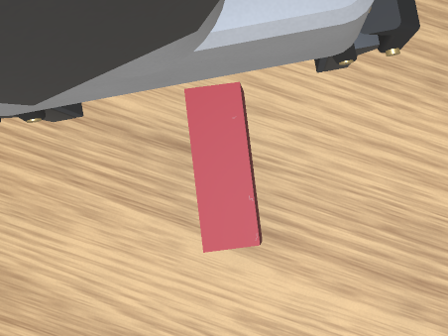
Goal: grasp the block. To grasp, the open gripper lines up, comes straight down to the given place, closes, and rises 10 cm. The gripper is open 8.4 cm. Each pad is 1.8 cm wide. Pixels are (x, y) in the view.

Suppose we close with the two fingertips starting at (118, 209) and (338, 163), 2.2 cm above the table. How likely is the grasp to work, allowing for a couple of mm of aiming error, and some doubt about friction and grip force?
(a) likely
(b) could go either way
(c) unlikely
a
